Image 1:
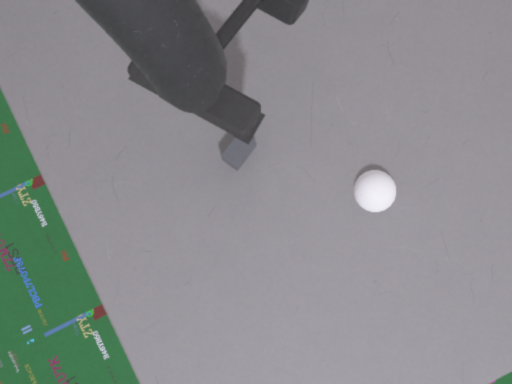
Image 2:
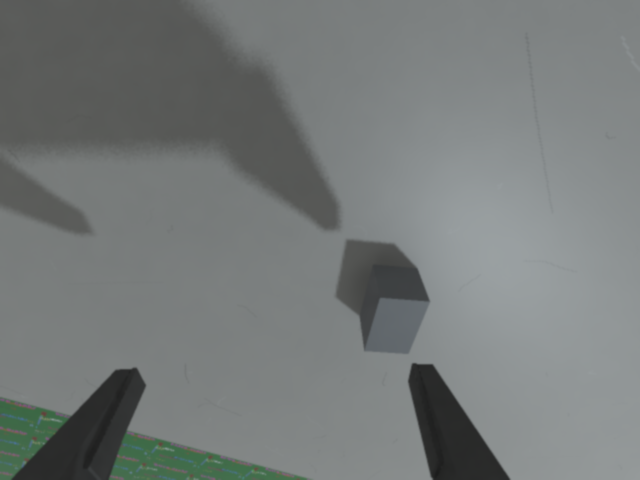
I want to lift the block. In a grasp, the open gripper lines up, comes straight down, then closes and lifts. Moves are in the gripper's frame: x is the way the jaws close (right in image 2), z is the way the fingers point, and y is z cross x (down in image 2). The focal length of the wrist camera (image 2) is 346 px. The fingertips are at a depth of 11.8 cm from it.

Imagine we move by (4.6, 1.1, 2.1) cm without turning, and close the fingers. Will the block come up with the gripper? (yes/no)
no
